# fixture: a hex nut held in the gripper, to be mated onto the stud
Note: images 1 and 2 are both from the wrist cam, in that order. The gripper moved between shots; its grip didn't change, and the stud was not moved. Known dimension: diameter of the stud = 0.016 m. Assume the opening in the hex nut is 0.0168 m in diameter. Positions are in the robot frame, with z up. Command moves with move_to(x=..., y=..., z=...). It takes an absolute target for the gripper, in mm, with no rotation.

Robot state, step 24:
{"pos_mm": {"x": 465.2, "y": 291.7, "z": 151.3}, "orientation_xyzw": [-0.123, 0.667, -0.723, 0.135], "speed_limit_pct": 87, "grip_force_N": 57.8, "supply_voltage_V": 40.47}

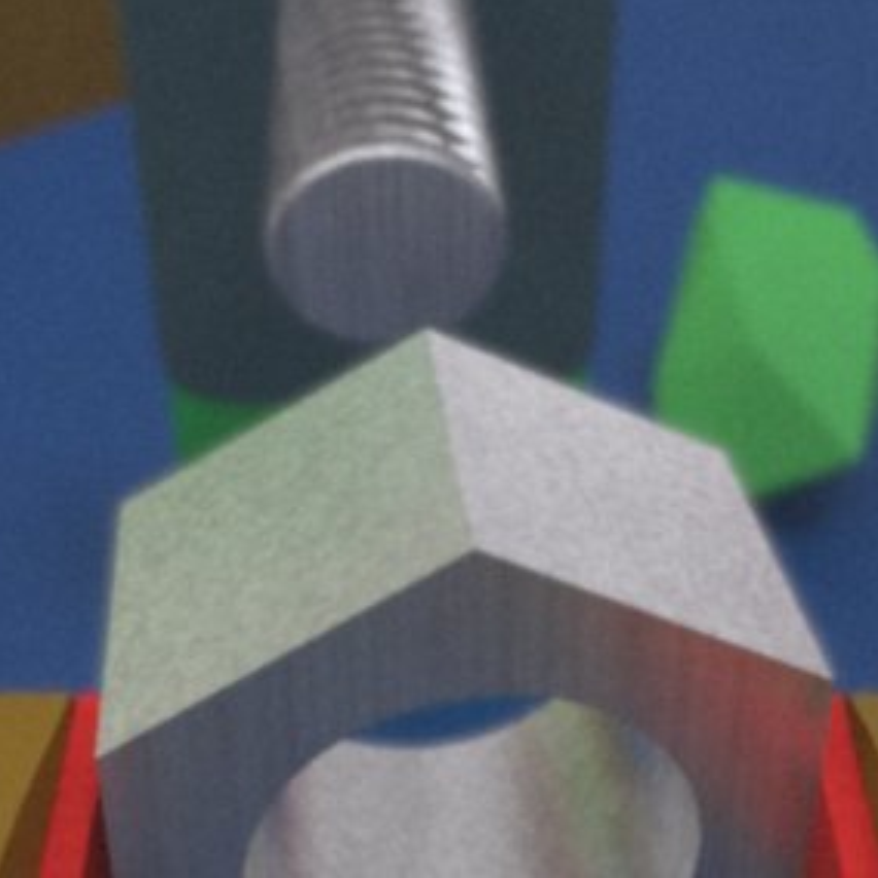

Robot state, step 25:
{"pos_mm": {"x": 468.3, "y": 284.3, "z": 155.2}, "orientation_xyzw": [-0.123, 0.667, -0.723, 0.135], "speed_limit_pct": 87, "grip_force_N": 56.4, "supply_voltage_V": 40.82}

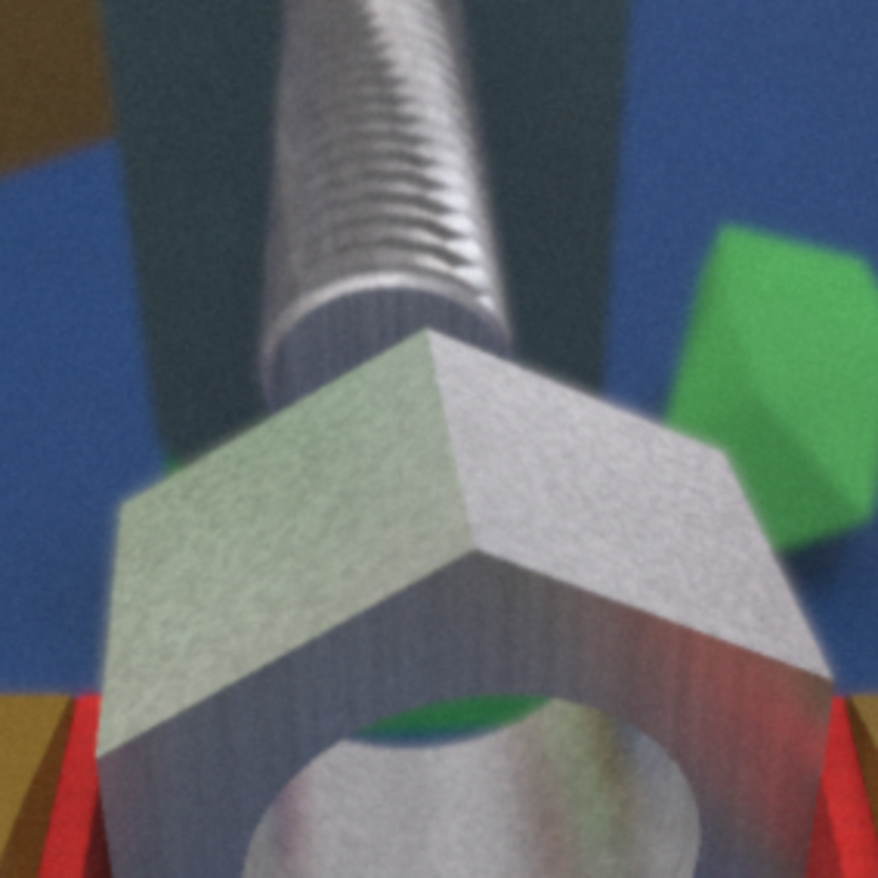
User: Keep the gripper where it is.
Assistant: move_to(x=468.3, y=284.3, z=155.2)
